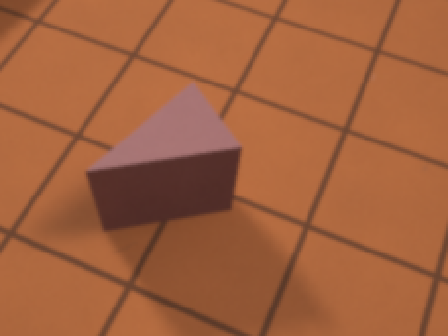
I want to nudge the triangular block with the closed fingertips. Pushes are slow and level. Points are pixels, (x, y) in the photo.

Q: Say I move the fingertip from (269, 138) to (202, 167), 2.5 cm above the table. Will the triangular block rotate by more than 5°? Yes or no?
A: Yes
